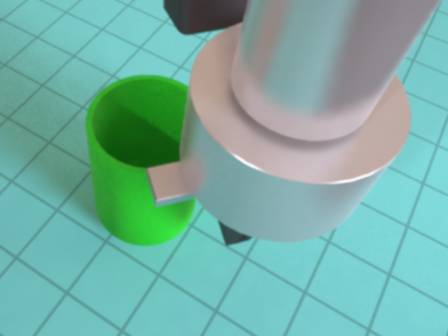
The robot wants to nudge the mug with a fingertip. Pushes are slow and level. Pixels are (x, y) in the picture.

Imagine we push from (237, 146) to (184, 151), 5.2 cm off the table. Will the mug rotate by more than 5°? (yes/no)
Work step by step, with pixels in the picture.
In the picture, it goes mostly left.
The center of mass is at (154, 164). Projected to the push's height, it's at (155, 151).
The push's line passes through the center of mass.
Pushing left, through the center of mass, slides it with almost no turn.
Answer: no
